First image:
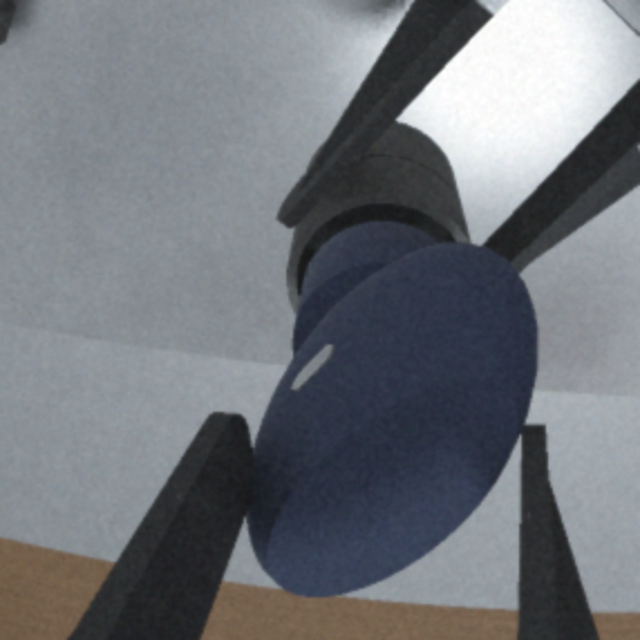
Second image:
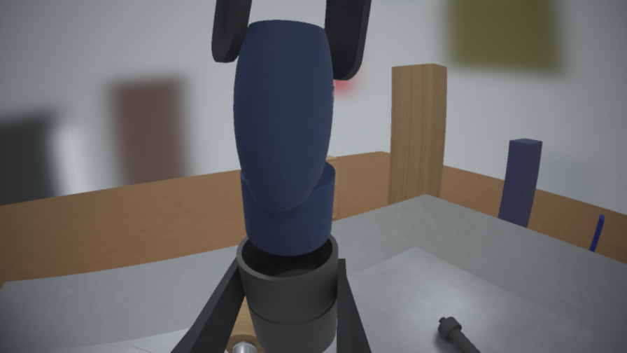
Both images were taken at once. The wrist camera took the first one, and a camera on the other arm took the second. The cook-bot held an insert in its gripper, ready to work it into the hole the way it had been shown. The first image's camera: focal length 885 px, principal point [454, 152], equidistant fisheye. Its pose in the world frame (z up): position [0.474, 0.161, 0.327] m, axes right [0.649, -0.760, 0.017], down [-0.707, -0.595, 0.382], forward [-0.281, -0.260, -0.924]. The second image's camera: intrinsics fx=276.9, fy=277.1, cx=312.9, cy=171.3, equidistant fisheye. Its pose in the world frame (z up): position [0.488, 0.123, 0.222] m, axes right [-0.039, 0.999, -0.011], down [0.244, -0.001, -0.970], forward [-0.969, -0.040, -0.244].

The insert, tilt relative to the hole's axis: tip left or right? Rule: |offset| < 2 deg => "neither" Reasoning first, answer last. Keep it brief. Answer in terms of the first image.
Tip at [382, 294]
50 mm back along its center line: [385, 424]
If it were straight, that would be at [387, 451]
The difference has a component of 1.6 px left
At about 6.74 px/mm, that's 1.6 / 6.74 = 0.2 mm
Its back end leans asin(0.2 / 50) = 0° that way
Answer: neither
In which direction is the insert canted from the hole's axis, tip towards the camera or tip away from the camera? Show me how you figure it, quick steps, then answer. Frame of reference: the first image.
If it were straight, the insert would be seen about 28° from end-on
It's seen about 23° from end-on
Its back end leans 28 - 23 = 5° towards the camera, so its tip points away from the camera
Answer: Away
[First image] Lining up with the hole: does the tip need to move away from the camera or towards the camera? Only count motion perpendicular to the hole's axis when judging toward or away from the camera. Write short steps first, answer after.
The first image: tip at [382, 294], hole at [382, 282]
The second image: tip at [288, 229], hole at [286, 247]
Let g be the gap along the axis, d the offset away from the first image's camera, and s the offset to the right in the first image
s ≈ -0.1 mm
In the first image it looks 2.3 mm out along the axis: 0.46 g + 0.89 d = 2.3
In the second image it looks 6.6 mm out along the axis: 0.82 g + 0.49 d - 0.28 s = 6.6
Solving: g = 9.4 mm, d = -2.3 mm
Answer: Away
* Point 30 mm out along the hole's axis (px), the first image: [384, 359]
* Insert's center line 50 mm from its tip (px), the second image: [288, 91]
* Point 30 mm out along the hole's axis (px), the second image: [280, 176]
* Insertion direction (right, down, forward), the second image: [0.03, 0.94, 0.33]
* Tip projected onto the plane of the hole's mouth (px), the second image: [290, 250]
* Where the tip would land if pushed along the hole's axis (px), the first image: [381, 272]
